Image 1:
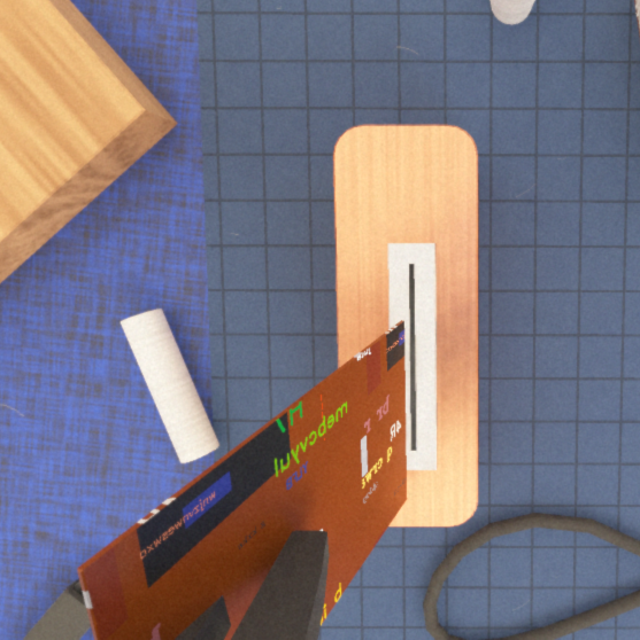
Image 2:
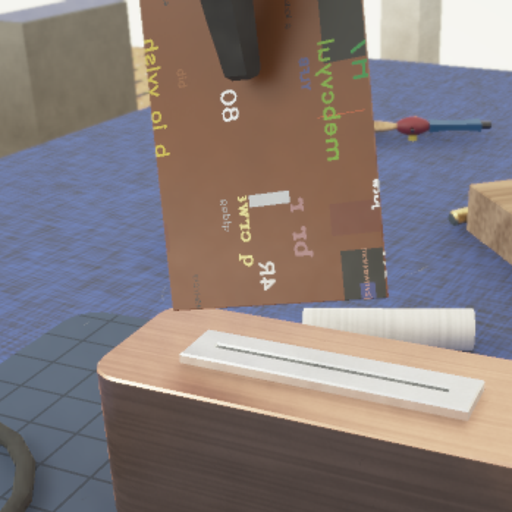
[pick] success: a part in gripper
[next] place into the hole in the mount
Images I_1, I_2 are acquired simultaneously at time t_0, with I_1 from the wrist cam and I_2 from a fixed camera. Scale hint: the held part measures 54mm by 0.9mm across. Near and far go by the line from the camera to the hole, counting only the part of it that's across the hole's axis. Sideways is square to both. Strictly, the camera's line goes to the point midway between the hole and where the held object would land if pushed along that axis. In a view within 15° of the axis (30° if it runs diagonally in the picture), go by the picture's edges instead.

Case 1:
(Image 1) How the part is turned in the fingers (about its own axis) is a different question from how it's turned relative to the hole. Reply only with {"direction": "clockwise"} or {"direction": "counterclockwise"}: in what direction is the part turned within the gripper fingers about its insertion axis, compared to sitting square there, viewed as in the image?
{"direction": "clockwise"}
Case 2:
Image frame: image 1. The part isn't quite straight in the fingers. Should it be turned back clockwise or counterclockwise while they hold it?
It should be turned back counterclockwise, 2 degrees.
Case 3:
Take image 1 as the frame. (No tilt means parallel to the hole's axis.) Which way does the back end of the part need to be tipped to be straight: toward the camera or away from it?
The back end needs to be tipped toward the camera.
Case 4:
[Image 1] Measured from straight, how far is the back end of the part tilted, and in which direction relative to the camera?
20°, away from the camera
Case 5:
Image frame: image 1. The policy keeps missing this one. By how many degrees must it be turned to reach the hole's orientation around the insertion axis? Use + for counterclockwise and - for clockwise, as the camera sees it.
4°
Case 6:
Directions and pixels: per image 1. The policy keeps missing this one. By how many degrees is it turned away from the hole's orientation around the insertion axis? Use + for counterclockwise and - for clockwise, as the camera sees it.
-4°
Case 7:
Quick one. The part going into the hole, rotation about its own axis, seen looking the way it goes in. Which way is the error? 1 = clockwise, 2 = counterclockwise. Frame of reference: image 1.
1
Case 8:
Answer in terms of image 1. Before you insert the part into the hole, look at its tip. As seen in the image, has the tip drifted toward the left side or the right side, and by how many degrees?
The right side, 9 degrees
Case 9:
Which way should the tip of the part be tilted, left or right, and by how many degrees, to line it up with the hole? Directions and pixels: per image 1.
Left, 9 degrees
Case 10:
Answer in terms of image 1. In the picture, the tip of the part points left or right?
right
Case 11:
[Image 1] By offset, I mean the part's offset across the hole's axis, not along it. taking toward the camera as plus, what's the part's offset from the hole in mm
-11.4 mm
